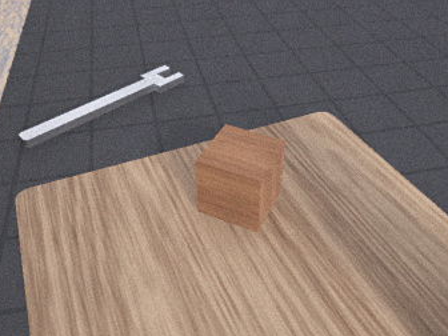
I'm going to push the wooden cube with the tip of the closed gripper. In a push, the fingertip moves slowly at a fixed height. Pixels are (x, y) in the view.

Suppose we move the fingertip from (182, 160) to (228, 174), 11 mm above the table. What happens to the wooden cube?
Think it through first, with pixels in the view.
In the view, it goes mostly right.
The center of mass is at (241, 176). Projected to the push's height, it's at (240, 189).
The push's line passes above the center of mass.
Pushing right, above the center of mass, turns it clockwise.
Answer: It slides, and turns clockwise by about 25° (seen from above).
